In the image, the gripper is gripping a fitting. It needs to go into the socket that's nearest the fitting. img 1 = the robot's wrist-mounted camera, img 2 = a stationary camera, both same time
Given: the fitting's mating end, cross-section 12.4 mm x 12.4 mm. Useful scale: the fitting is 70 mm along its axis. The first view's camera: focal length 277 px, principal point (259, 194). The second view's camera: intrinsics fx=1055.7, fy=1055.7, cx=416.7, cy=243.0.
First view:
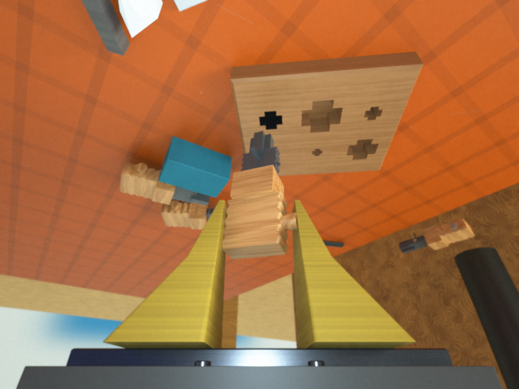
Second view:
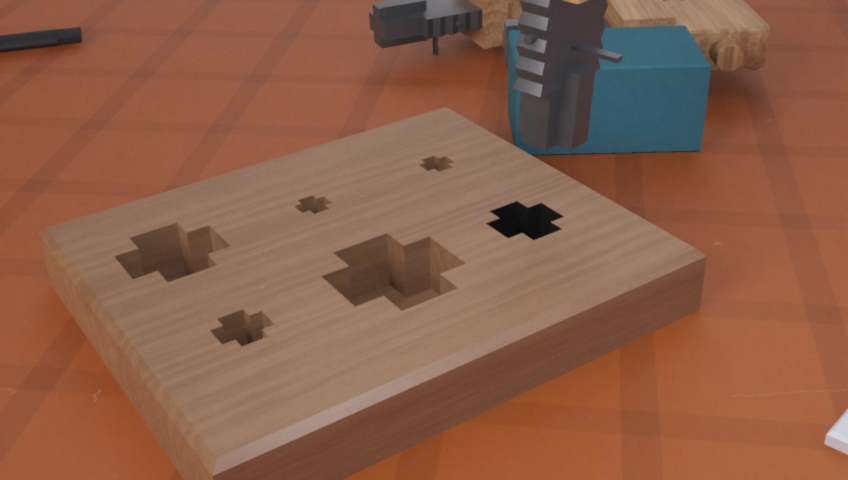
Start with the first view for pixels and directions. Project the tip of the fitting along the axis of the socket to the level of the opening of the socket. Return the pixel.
(262, 119)
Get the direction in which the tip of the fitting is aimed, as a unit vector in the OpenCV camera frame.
[0.06, -0.81, 0.58]
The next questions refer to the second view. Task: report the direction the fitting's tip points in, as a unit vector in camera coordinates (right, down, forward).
[-0.02, 0.87, 0.50]
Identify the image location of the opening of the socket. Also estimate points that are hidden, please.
(525, 220)
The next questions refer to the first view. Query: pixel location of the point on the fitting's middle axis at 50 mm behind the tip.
(256, 211)
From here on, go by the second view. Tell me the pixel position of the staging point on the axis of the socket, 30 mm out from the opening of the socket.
(529, 78)
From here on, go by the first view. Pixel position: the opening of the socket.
(270, 120)
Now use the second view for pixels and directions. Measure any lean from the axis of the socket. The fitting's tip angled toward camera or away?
toward
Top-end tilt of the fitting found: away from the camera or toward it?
The top end is tilted 1.5° away from the camera.
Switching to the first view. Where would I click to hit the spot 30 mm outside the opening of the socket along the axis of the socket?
(272, 156)
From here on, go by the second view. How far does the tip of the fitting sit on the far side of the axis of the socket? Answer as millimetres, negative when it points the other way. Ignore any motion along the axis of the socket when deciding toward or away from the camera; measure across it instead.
2.7
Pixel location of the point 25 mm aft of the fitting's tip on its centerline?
(564, 10)
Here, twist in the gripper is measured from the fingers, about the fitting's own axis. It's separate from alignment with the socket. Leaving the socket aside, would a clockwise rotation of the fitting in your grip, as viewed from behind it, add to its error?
No
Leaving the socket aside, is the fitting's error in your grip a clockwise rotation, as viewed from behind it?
No
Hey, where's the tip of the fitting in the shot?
(552, 137)
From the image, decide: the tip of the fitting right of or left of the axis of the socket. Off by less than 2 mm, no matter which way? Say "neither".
Right
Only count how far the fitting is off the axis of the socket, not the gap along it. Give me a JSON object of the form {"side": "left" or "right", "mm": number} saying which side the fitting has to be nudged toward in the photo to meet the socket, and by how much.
{"side": "left", "mm": 4.7}
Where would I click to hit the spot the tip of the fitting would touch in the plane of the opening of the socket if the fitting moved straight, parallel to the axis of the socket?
(548, 214)
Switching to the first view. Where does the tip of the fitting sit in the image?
(262, 139)
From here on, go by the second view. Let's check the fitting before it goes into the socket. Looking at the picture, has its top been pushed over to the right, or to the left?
Right
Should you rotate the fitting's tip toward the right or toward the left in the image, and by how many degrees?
Toward the right, 2.9°
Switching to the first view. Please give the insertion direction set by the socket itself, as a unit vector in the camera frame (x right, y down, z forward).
[0.00, -0.82, 0.58]
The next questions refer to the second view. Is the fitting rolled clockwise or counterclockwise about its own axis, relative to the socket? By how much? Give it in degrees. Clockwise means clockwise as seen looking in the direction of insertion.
Counterclockwise, 15.8 degrees
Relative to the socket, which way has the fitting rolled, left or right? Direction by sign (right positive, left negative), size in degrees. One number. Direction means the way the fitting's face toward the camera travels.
15.8
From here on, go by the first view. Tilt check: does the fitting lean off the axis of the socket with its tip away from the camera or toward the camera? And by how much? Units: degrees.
Away, 0.5 degrees
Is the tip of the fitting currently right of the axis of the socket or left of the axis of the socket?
Left
